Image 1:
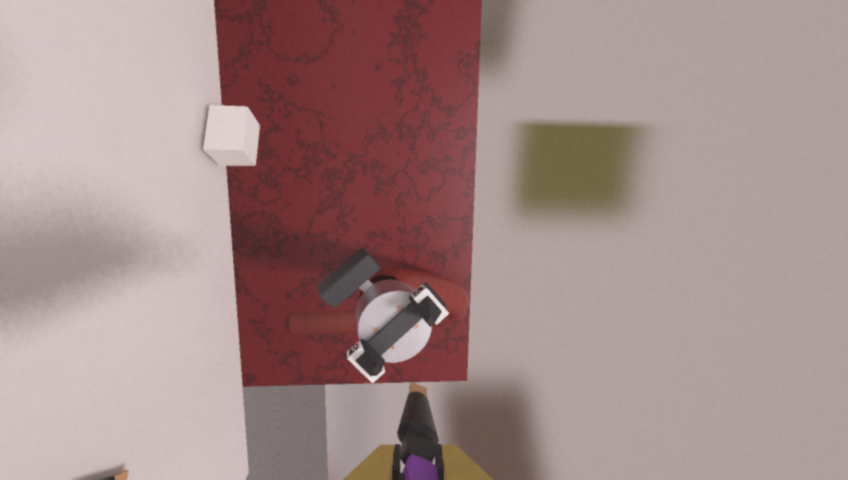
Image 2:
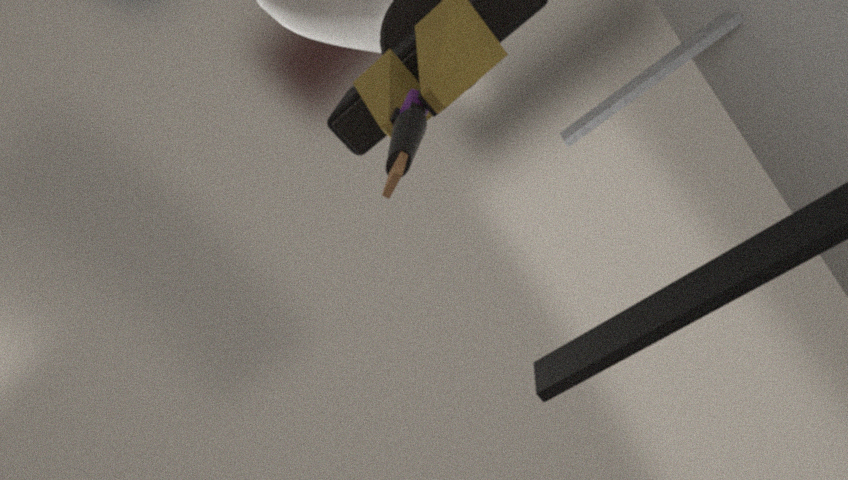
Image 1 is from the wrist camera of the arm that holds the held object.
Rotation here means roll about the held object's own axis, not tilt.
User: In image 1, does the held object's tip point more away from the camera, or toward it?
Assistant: away

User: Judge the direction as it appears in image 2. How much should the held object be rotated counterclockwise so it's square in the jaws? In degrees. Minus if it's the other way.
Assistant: -22

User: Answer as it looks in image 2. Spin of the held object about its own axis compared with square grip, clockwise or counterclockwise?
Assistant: counterclockwise

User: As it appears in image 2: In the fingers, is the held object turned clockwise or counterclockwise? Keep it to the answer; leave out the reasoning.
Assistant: counterclockwise

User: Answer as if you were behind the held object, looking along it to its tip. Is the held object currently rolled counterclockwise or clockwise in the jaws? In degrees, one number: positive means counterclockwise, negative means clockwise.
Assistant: -22
